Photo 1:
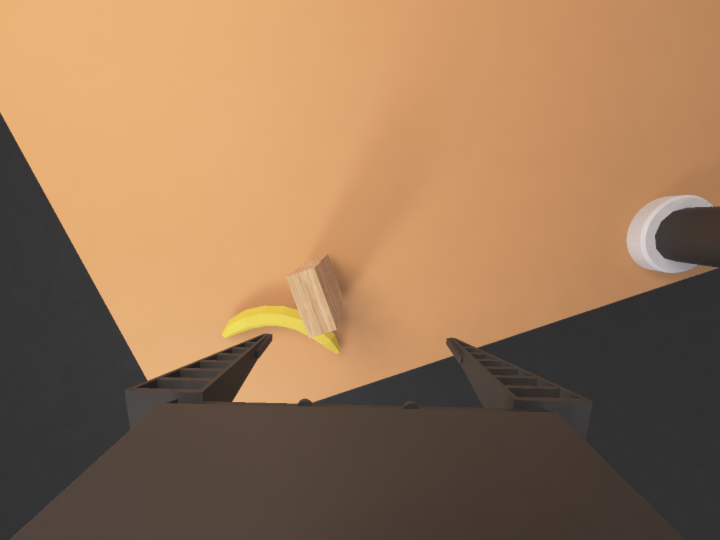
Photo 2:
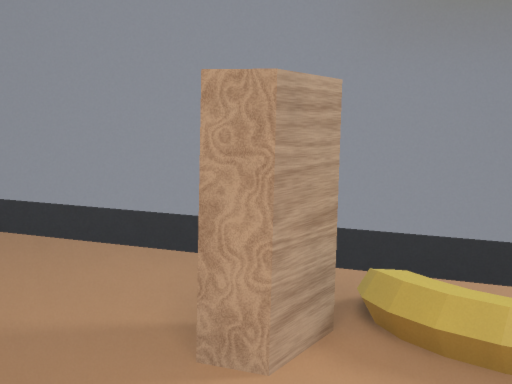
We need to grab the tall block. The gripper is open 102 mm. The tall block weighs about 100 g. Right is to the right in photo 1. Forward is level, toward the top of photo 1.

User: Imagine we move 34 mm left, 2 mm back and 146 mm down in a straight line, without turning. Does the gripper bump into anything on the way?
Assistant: No
